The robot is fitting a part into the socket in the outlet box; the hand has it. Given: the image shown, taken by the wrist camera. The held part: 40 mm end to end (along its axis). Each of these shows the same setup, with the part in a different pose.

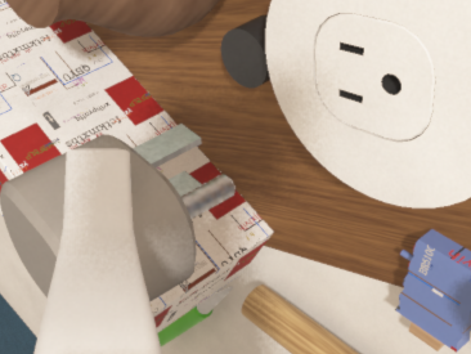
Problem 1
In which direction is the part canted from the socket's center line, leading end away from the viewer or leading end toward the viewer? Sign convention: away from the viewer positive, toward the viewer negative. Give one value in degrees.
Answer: -5
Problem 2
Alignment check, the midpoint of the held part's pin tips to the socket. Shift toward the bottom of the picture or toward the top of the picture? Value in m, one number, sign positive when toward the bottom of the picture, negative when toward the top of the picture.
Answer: 0.0007
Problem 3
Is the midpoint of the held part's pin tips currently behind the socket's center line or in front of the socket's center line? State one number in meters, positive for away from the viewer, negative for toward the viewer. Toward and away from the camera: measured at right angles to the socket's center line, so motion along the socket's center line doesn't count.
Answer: -0.0024
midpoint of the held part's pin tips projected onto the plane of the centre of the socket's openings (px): (374, 71)
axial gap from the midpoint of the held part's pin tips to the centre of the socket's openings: 0.0530 m

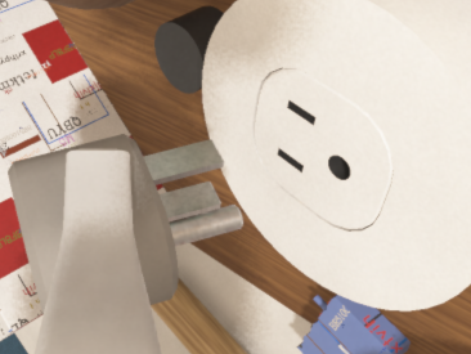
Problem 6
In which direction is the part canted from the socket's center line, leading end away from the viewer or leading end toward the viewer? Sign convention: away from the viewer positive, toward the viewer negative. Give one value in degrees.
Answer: -16
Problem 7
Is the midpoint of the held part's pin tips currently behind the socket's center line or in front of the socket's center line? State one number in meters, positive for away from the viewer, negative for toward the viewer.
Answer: 0.0066
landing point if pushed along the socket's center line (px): (292, 154)
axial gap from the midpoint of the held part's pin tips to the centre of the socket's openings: 0.0180 m

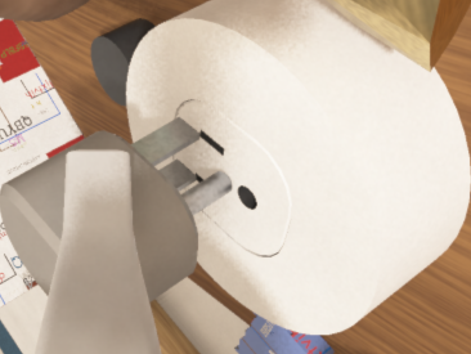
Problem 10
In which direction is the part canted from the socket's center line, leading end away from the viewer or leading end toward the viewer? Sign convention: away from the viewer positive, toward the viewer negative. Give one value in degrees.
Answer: -1
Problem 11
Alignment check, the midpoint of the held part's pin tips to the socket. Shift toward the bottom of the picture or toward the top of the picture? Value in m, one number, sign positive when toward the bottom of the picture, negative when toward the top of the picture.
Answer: 0.0049
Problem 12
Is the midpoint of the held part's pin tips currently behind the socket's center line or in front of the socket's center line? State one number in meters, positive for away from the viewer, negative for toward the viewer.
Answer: 0.0028
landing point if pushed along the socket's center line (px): (207, 162)
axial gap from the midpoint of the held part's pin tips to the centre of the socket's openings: 0.0004 m

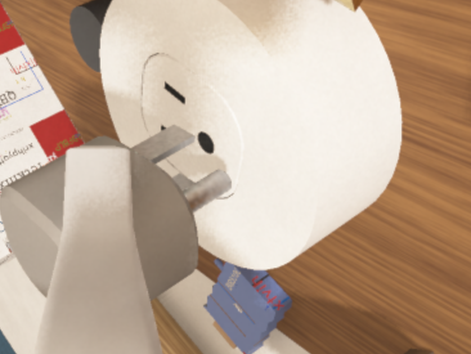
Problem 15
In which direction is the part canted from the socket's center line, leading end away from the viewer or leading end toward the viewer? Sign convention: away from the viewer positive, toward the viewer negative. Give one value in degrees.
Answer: 0
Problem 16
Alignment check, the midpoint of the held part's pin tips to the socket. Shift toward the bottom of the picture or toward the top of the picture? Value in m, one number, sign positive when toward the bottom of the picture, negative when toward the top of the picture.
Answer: -0.0090
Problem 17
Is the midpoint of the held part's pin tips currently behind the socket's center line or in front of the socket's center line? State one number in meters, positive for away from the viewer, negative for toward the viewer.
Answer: -0.0078
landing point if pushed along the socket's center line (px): (226, 154)
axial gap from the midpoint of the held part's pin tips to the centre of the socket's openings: 0.0059 m

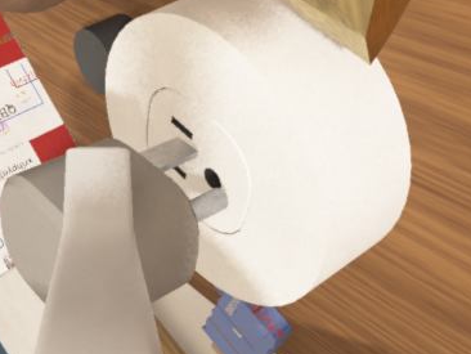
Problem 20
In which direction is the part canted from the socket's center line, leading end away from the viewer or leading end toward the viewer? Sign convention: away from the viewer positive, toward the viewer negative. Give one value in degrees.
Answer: 7
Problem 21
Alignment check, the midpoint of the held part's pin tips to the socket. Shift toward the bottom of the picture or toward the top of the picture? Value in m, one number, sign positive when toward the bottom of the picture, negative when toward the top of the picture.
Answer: -0.0045
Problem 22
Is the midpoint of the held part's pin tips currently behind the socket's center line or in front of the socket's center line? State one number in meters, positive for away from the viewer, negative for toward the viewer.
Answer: -0.0041
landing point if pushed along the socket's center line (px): (213, 175)
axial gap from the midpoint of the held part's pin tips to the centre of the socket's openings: 0.0034 m
